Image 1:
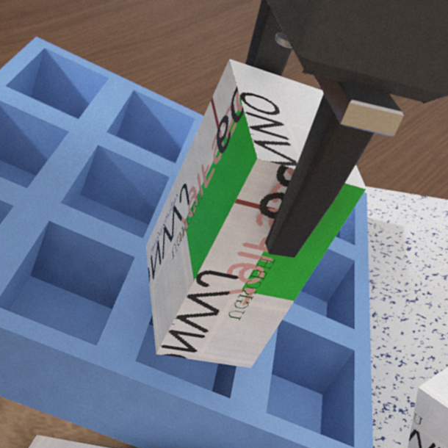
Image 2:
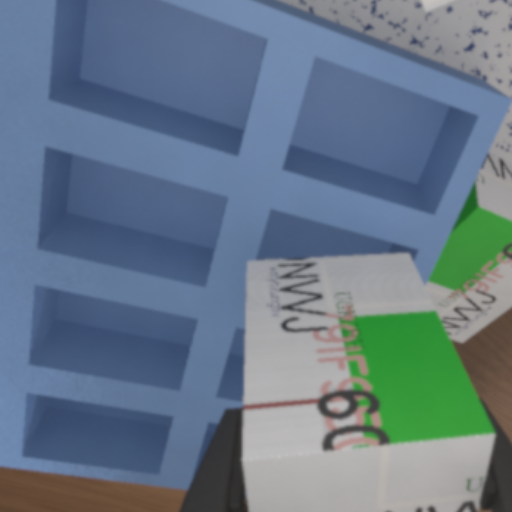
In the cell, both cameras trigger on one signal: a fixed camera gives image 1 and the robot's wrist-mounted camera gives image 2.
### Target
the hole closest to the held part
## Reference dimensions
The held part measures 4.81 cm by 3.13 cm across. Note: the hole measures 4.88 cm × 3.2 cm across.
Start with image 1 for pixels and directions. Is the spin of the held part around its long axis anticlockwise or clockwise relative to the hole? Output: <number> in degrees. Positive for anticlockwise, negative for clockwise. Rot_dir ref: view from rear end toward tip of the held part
18.3
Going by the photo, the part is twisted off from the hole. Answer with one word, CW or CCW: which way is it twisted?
CCW
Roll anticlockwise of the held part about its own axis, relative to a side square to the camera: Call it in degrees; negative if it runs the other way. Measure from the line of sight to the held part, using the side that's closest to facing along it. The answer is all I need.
25.9
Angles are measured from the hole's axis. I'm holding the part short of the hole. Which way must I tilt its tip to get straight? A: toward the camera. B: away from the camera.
A
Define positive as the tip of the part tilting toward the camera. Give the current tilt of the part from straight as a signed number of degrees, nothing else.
-2.3
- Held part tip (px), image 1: [196, 304]
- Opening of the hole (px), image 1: [196, 330]
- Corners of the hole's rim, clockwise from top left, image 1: [167, 271], [248, 305], [230, 398], [135, 361]
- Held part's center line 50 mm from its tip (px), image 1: [258, 189]
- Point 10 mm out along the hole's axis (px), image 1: [208, 310]
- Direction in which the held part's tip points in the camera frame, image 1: [-0.43, 0.69, 0.58]
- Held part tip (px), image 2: [329, 300]
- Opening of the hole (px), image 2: [331, 273]
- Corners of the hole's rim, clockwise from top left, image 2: [270, 208], [419, 249], [383, 328], [245, 296]
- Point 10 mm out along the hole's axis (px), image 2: [334, 289]
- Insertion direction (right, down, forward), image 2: [-0.13, -0.54, 0.84]
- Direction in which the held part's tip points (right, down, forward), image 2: [-0.16, -0.54, 0.82]
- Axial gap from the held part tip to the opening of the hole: 10.2 mm
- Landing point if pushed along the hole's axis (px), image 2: [327, 284]
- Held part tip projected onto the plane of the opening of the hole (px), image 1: [185, 325]
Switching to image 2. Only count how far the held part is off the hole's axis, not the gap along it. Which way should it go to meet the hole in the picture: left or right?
Right
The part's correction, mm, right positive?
1.8 mm
